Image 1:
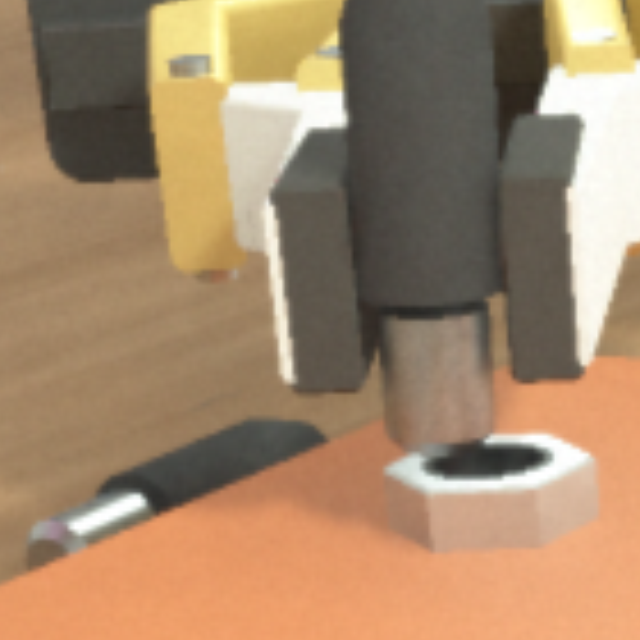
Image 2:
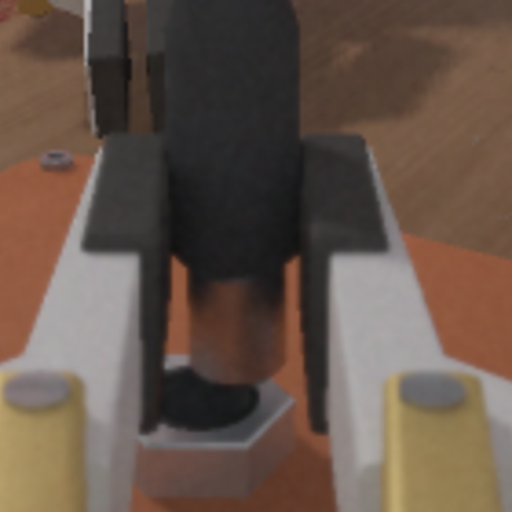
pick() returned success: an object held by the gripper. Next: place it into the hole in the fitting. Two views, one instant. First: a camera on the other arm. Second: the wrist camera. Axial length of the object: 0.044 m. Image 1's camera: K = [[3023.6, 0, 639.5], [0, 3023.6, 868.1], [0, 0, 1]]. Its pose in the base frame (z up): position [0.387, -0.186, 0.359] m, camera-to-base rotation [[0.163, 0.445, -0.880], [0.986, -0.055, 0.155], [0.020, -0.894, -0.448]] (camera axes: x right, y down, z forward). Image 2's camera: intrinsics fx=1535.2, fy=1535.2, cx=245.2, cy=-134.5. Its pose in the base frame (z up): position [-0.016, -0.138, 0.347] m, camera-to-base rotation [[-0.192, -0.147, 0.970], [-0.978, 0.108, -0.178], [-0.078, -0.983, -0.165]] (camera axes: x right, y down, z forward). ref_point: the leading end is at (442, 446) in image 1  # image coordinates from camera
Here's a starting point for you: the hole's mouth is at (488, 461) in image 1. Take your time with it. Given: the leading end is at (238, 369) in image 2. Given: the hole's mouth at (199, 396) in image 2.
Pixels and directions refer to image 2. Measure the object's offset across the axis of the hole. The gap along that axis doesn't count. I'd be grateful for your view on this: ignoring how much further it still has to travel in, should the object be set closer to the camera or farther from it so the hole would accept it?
closer
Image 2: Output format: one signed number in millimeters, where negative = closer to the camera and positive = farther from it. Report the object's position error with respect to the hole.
1.6
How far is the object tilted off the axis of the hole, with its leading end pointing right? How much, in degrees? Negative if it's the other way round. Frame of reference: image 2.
1
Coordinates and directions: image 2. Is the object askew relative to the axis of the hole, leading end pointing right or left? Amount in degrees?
right, 1°
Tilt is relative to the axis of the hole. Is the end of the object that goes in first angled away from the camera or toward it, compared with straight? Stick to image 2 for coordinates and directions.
away
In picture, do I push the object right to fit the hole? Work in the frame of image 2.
No
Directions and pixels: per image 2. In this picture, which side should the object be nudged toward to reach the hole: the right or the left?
It should be nudged toward the left.
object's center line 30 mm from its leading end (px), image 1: (419, 105)
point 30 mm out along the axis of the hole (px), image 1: (460, 125)
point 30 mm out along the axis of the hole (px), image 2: (199, 116)
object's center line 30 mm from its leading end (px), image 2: (232, 94)
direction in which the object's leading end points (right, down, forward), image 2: [0.02, 0.97, 0.24]
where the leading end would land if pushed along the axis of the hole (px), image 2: (238, 387)
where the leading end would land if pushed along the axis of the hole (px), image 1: (444, 468)
